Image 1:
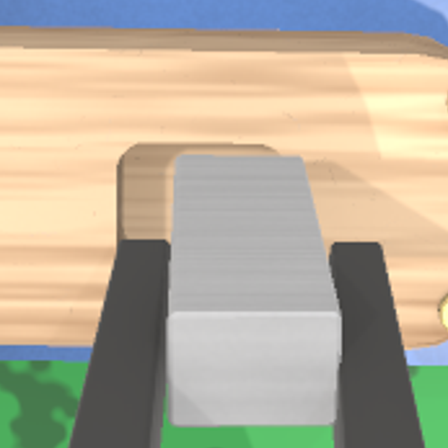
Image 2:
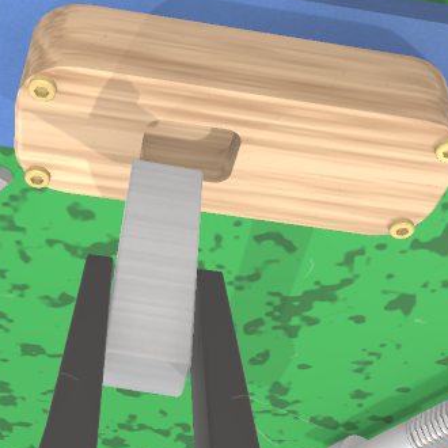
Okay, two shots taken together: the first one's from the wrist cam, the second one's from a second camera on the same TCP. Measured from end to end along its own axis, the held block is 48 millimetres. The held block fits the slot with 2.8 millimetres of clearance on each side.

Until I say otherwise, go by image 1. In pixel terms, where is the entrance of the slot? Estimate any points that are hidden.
(201, 209)
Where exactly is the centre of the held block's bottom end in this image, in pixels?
(238, 198)
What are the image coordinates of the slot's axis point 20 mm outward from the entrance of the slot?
(195, 254)
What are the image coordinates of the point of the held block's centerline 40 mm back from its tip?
(251, 334)
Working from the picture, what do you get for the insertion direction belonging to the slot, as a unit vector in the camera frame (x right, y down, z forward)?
[-0.01, -0.21, 0.98]
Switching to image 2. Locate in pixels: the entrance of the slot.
(189, 152)
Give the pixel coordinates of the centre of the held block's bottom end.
(164, 182)
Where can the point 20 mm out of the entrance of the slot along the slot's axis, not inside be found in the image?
(186, 224)
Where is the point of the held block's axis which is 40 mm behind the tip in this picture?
(147, 336)
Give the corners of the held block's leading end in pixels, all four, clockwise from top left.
(133, 157), (203, 170), (194, 206), (126, 194)
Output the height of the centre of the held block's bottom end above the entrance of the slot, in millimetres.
6.9 mm
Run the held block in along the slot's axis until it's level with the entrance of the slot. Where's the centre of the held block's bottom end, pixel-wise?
(165, 159)
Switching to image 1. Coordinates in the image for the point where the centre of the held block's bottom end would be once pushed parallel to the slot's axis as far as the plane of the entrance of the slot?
(239, 185)
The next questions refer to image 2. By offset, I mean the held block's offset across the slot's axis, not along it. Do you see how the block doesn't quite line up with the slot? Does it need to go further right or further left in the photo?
It needs to go further right.
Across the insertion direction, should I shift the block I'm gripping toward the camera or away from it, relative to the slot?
I should shift it toward the camera.
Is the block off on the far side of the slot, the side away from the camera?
Yes
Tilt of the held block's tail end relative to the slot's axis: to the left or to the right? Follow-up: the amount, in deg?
left, 2 deg
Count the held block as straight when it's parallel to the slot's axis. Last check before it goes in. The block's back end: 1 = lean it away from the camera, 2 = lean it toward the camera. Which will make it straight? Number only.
1
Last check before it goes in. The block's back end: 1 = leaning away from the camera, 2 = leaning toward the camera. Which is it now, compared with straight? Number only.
2
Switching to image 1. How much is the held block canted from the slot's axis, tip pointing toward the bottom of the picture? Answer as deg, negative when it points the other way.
-4
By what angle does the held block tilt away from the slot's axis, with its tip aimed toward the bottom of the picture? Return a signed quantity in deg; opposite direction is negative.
-4
